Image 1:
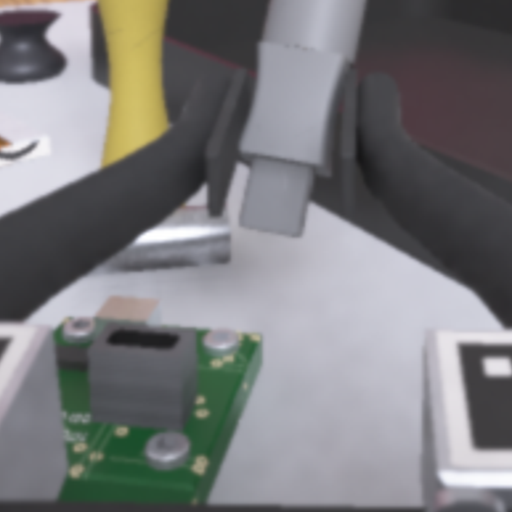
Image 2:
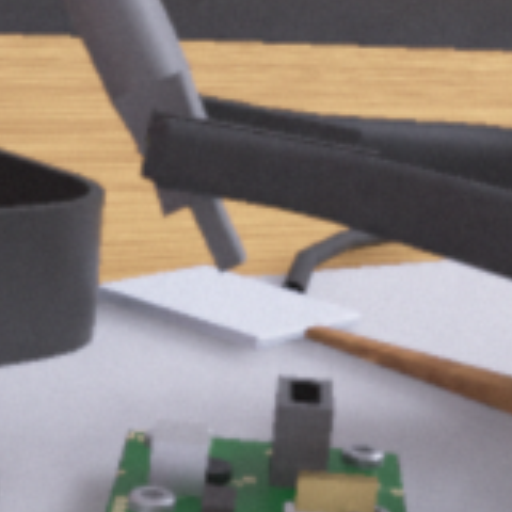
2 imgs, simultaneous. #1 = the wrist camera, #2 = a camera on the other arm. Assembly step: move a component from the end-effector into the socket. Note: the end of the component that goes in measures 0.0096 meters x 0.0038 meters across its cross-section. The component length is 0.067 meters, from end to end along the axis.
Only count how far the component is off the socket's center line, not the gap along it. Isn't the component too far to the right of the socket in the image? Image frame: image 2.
No
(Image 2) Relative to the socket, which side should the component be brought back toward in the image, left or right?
Right
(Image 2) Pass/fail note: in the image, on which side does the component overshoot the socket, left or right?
Left
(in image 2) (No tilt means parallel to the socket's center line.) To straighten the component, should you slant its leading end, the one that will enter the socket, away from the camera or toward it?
away
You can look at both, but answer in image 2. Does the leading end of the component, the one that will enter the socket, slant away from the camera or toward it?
toward
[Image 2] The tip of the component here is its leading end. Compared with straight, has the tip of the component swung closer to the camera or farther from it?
closer
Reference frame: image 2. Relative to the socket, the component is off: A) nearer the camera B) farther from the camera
B
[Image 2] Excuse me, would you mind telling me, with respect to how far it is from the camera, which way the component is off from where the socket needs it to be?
Too far from the camera
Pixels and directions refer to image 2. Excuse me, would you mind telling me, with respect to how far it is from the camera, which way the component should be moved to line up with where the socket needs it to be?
Nearer the camera
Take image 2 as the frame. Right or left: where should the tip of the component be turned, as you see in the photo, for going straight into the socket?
left
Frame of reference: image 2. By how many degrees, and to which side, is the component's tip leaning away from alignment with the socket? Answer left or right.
30.2 degrees, right
